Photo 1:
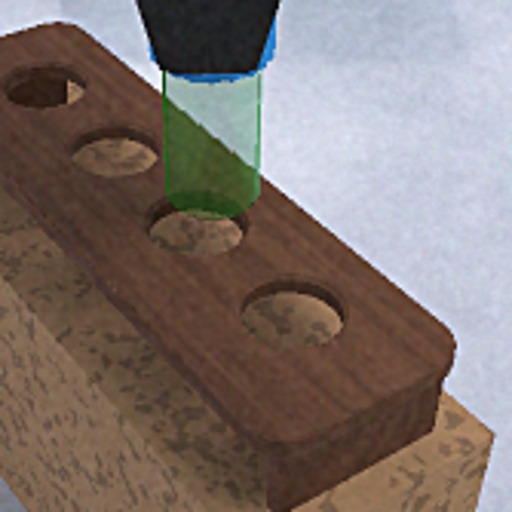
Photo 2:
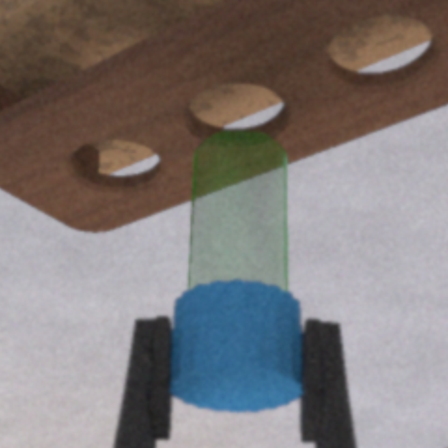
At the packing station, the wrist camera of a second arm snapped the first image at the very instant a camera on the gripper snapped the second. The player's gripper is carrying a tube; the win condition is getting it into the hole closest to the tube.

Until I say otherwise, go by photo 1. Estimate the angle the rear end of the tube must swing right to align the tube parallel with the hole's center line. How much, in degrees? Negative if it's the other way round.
1.8

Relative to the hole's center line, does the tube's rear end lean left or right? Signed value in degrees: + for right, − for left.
-1.8
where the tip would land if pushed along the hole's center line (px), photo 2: [239, 126]

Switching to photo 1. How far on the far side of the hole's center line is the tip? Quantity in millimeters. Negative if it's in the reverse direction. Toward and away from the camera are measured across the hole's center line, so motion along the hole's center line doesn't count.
1
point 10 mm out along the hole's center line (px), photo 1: [197, 174]
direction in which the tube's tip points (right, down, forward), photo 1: [-0.01, 0.80, 0.60]

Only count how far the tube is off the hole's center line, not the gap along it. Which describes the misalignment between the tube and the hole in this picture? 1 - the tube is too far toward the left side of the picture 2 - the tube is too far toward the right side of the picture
2
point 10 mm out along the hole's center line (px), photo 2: [238, 168]
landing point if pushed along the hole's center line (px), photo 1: [211, 220]

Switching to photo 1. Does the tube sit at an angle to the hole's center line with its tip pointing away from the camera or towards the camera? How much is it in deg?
away, 2.3 degrees

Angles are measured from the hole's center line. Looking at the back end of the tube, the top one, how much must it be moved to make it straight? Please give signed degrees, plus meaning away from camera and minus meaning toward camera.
+2.3°
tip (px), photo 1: [212, 193]
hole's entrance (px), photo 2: [236, 117]
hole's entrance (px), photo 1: [196, 222]
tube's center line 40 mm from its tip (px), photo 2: [236, 379]
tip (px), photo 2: [240, 154]
